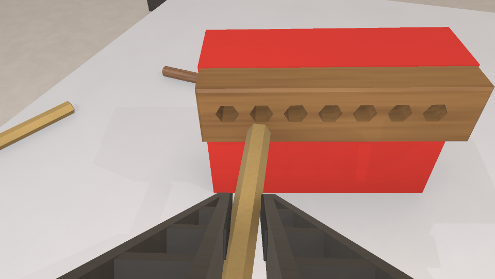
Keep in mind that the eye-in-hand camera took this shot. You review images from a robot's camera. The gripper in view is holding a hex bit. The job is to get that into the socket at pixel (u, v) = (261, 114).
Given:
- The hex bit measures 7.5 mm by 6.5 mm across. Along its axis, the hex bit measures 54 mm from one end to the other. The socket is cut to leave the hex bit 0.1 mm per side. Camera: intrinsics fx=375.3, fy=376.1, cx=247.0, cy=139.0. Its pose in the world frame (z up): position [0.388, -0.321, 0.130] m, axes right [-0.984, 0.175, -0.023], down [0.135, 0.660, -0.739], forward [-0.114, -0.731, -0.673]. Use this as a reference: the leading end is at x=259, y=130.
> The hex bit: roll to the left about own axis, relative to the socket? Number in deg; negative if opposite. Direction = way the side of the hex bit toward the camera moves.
-2
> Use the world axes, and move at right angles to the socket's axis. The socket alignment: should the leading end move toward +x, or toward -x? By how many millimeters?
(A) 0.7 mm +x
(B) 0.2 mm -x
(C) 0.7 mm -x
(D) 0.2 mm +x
C
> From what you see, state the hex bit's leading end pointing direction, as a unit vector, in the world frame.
[-0.30, -0.95, 0.00]
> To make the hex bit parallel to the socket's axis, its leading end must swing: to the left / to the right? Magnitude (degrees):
6 degrees left
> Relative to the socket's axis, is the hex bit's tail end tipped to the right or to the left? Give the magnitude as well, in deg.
6 degrees left
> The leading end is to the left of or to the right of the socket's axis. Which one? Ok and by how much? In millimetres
0.7 mm left
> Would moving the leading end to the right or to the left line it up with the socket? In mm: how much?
0.7 mm right
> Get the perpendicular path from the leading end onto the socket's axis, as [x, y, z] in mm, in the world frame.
[-0.7, 0.1, 4.4]
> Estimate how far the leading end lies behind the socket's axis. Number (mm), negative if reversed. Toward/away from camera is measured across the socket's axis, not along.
4.4
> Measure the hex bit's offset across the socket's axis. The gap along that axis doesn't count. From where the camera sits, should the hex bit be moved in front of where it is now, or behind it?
in front
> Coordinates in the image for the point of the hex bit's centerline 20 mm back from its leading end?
x=251, y=177
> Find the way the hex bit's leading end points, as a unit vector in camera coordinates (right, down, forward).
[0.13, -0.67, 0.73]
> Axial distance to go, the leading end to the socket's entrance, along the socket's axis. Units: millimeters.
3.2 mm
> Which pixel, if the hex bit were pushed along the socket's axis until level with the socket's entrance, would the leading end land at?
x=259, y=124
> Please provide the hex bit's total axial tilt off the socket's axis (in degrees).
6
